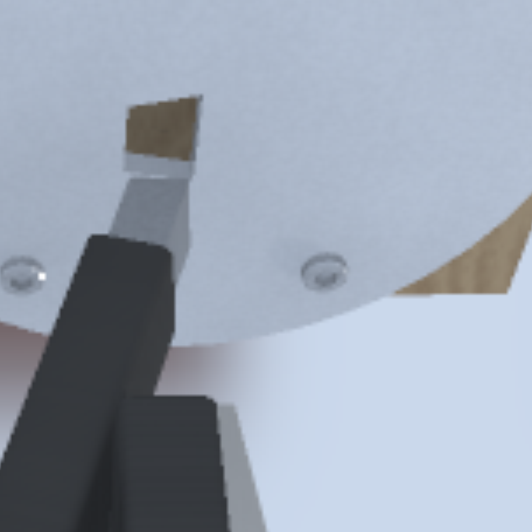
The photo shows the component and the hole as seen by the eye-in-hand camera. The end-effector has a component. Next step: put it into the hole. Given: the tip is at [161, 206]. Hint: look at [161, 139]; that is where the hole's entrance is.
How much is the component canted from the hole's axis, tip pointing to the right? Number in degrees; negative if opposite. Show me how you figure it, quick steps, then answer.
Tip at [161, 206]
30 mm back along its center line: [62, 480]
If it were straight, that would be at [185, 475]
The difference has a component of 123.8 px to the left
At about 12.37 px/mm, that's 123.8 / 12.37 = 10.0 mm
Its tail end leans asin(10.0 / 30) = 19° that way, so its tip points to the right
Answer: 19

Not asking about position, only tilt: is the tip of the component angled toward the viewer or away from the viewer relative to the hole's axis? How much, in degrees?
3 degrees toward

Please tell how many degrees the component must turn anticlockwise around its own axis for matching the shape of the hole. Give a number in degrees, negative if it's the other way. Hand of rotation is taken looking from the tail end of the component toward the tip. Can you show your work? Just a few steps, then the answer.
Across its tip, its midline runs from [131, 201] to [190, 211]
Matched to the hole, that would run from [131, 199] to [190, 213]
So it's rolled about 5° anticlockwise
Answer: -5

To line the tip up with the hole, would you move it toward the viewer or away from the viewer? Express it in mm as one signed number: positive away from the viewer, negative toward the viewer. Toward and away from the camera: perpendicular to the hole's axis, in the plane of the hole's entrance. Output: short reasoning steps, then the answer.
Tip at [161, 206], hole at [161, 139]
Gap along the axis ≈ 6.2 mm
Pushed straight in, it lands at [157, 158]
Its miss has a component of 18.5 px away from the viewer
Scale that way ≈ 8.13 px/mm
Offset = 18.5 / 8.13 = 2.3 mm
Answer: -2.3

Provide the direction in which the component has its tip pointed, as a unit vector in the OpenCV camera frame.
[0.31, -0.84, 0.45]

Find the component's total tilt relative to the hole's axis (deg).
20
